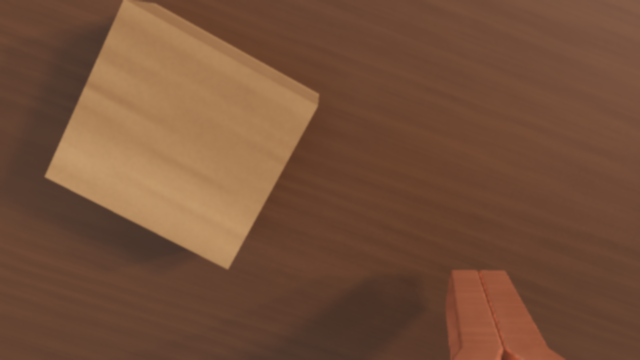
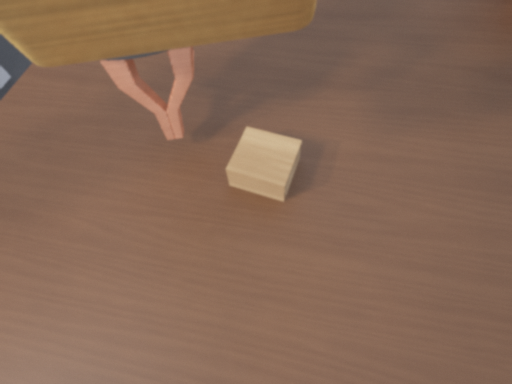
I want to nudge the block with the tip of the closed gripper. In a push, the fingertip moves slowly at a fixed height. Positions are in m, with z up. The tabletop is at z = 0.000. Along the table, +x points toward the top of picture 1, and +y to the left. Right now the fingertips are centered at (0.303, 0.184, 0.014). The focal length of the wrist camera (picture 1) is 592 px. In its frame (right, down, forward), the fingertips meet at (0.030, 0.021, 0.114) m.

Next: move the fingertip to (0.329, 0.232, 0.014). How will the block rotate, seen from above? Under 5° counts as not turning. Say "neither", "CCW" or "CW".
neither

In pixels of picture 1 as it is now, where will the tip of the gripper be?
(224, 157)

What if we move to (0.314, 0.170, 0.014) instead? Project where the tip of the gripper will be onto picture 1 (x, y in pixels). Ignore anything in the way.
(556, 232)
